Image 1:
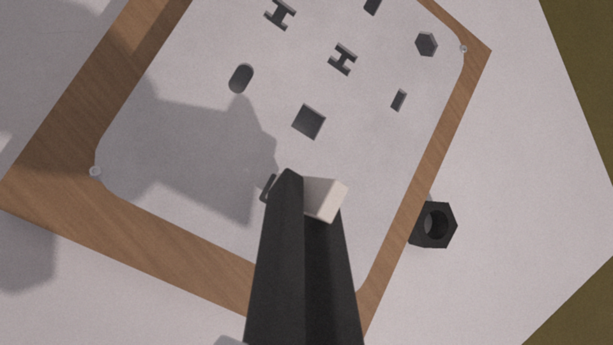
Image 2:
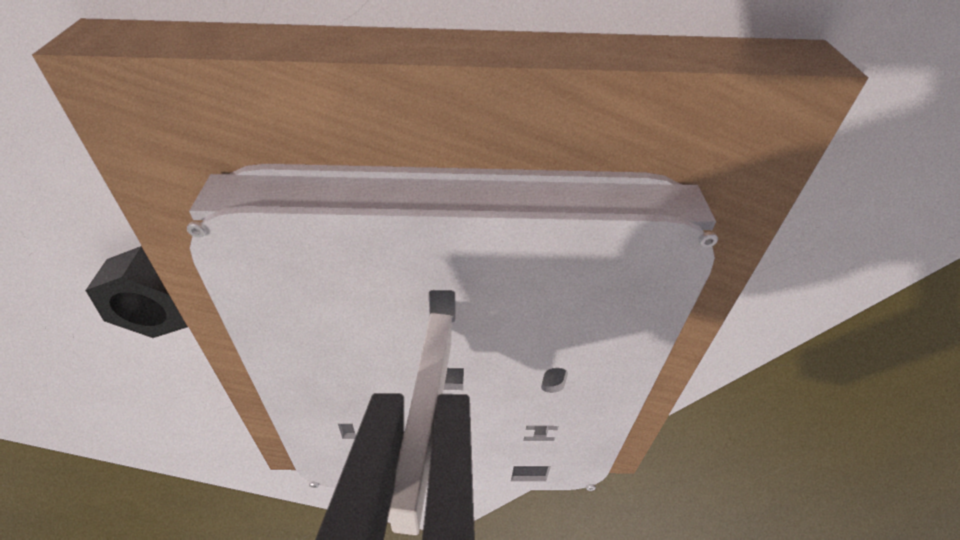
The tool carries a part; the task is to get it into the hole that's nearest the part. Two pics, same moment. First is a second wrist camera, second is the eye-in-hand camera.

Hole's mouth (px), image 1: [272, 189]
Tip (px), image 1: [276, 188]
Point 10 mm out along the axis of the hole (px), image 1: [277, 189]
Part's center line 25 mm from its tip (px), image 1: [297, 192]
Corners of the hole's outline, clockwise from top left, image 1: [272, 172], [286, 180], [271, 207], [257, 199]
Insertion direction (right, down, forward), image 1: [-0.31, 0.03, 0.95]
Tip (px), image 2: [441, 328]
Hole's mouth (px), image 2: [442, 306]
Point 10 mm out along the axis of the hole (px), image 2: [440, 333]
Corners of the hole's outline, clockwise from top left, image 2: [428, 289], [455, 290], [455, 322], [429, 322]
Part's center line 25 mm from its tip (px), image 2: [427, 402]
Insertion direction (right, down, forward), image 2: [0.00, -0.72, 0.70]
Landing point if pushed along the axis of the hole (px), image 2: [442, 308]
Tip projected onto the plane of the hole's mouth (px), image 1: [273, 187]
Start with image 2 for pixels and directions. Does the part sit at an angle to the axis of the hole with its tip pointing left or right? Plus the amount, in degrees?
6 deg right
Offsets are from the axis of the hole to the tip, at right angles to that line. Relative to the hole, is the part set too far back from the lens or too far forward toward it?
Too far back from the lens, 0.9 mm.
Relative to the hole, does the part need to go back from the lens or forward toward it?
Forward toward the lens, 0.9 mm.
